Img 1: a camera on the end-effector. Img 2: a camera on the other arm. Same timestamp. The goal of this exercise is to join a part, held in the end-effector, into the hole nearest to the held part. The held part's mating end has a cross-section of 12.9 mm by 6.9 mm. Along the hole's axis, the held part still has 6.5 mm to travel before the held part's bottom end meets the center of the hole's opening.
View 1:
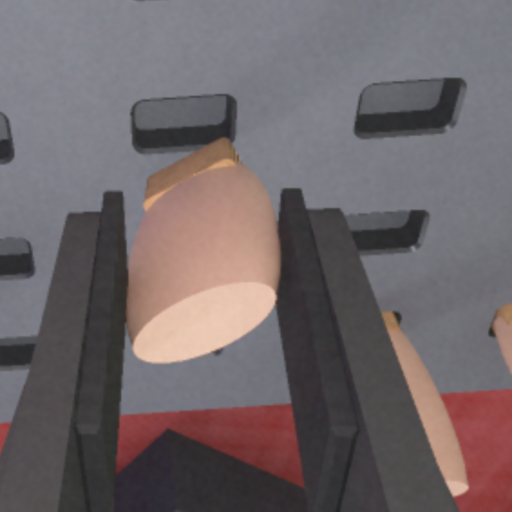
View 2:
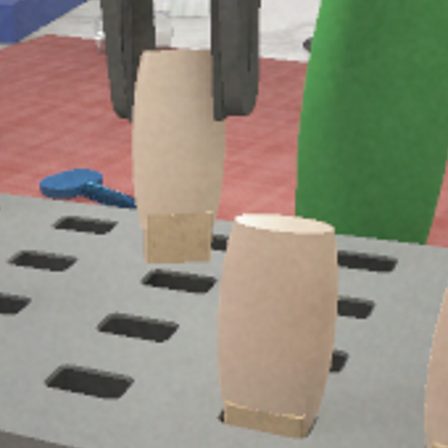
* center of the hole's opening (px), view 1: (183,125)

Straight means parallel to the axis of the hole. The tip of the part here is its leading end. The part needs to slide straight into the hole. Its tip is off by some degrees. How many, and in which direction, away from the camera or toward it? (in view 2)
16 degrees, toward the camera.

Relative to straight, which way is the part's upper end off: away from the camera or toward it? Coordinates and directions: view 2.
Its upper end is off away from the camera.

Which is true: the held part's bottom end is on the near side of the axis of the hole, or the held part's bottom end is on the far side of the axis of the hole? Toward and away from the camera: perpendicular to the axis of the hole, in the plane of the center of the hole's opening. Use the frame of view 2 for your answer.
near side

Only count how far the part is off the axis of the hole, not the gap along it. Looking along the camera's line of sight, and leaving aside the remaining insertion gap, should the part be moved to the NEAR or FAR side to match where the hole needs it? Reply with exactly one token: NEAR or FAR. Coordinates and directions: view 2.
FAR
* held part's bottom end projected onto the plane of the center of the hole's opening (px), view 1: (191,151)

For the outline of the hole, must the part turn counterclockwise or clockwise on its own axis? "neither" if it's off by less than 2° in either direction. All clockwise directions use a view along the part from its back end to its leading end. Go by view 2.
clockwise

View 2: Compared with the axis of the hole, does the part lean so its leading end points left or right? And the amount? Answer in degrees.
1° right
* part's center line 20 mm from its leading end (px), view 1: (198,235)
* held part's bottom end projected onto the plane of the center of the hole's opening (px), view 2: (176,290)
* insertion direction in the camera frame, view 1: [-0.04, -0.67, 0.74]

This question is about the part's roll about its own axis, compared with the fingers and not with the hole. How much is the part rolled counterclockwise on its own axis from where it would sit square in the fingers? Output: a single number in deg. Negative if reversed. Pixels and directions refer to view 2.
28
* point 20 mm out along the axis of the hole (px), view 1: (201,209)
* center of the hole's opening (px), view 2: (178,281)
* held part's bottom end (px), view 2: (177,260)
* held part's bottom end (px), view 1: (196,176)
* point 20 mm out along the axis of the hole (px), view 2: (181,188)
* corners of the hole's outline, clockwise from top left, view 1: (134,104), (233,97), (230,145), (136,151)
